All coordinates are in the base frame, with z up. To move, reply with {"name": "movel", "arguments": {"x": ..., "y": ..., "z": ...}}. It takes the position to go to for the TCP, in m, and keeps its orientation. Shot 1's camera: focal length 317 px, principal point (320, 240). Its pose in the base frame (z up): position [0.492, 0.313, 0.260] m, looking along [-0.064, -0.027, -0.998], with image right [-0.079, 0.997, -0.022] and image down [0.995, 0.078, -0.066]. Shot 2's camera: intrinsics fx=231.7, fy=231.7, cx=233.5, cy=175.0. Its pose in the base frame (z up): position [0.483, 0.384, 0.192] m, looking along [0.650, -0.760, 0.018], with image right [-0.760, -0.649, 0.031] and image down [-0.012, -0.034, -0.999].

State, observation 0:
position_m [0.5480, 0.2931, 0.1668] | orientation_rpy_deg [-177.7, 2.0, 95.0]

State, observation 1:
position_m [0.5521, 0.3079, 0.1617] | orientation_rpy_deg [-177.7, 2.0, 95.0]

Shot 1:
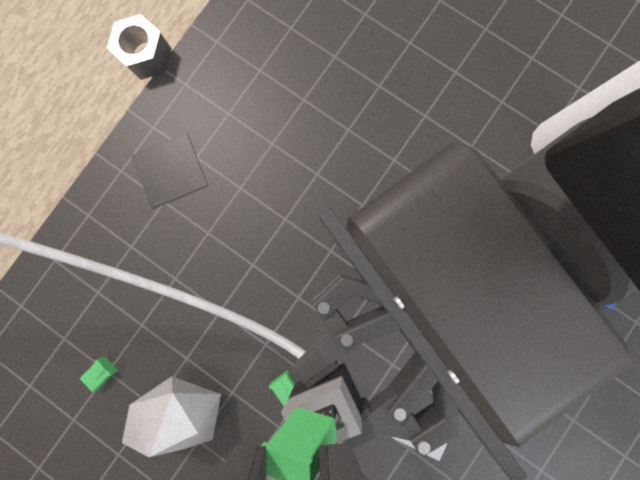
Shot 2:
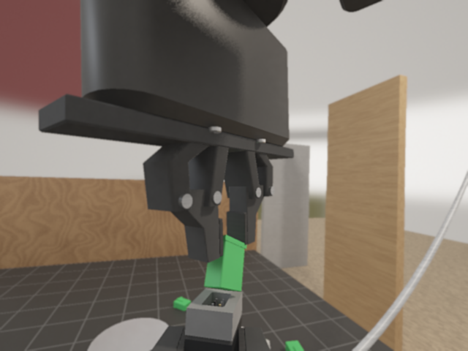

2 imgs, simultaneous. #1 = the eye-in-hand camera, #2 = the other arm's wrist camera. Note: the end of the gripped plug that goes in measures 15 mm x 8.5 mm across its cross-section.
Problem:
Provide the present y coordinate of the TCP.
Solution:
0.3079 m
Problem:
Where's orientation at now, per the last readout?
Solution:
[-177.7, 2.0, 95.0]
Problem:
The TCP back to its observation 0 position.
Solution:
{"name": "movel", "arguments": {"x": 0.5480, "y": 0.2931, "z": 0.1668}}
